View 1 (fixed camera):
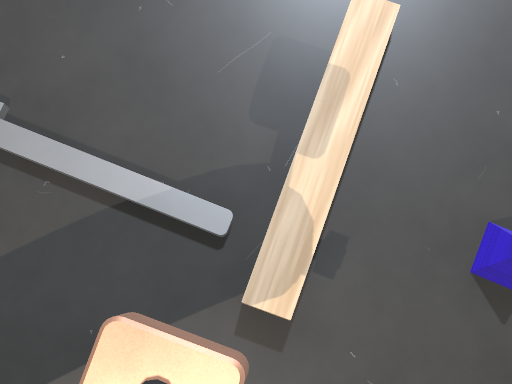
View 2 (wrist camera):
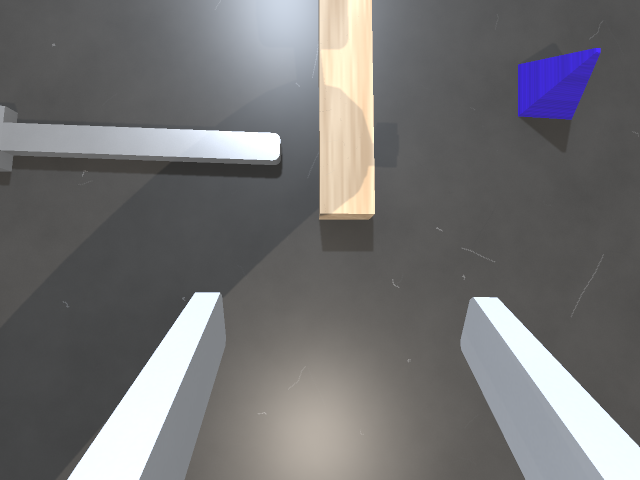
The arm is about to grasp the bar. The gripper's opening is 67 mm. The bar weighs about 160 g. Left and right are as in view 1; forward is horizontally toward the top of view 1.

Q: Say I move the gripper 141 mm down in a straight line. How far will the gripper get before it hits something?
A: All the way
